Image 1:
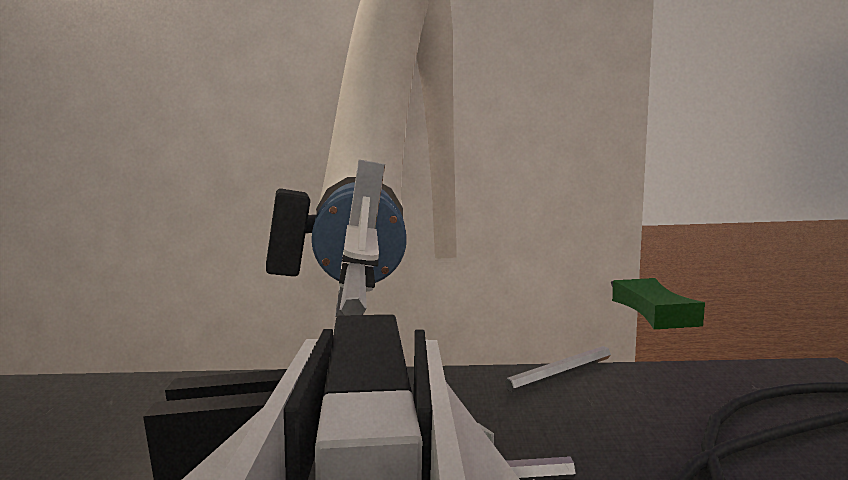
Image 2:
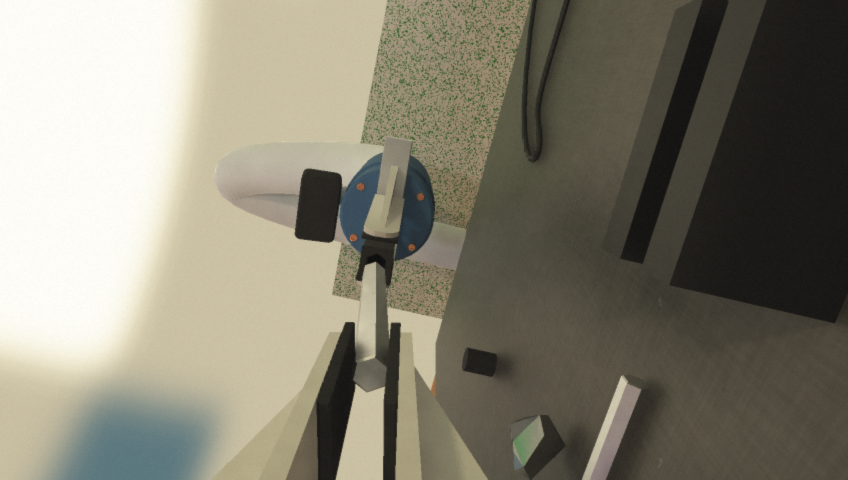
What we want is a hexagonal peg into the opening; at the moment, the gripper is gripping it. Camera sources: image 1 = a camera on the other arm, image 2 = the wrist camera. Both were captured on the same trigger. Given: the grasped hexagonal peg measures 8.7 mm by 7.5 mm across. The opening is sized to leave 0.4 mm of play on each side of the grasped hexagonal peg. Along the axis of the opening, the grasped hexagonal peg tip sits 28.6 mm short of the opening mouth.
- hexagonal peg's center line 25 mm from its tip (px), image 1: (354,292)
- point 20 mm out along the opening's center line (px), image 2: (372,276)
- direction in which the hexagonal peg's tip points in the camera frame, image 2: [-0.10, -0.19, 0.98]
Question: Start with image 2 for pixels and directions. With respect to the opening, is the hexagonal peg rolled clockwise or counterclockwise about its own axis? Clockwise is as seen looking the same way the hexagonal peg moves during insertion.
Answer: clockwise
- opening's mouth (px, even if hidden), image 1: (366,340)
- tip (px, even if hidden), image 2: (373,272)
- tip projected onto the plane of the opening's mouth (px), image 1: (351,343)
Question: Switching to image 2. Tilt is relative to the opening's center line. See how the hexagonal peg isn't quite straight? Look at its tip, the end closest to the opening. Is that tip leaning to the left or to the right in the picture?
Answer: Left
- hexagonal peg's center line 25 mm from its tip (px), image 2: (373,292)
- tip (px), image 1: (353,309)
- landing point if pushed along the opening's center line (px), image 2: (378,256)
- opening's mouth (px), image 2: (375,264)
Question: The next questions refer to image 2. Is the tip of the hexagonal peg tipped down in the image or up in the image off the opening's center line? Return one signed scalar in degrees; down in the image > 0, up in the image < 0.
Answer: -0.5
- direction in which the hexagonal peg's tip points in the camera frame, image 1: [0.13, 0.11, -0.99]
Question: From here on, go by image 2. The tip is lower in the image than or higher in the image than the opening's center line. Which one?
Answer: higher
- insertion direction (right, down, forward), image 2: [-0.04, -0.18, 0.98]
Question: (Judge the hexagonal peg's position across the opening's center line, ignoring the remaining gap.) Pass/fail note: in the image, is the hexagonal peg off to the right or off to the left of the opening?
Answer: Off to the right
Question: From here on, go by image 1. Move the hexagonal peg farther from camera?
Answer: No
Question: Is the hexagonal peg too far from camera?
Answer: Yes
